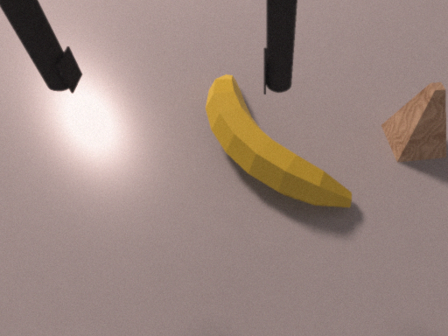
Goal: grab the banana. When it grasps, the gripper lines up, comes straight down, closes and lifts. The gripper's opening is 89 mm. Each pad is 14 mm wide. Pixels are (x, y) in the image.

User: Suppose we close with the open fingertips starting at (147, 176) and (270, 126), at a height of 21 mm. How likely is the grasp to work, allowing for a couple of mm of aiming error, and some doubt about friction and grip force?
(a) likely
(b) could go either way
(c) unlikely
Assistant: b
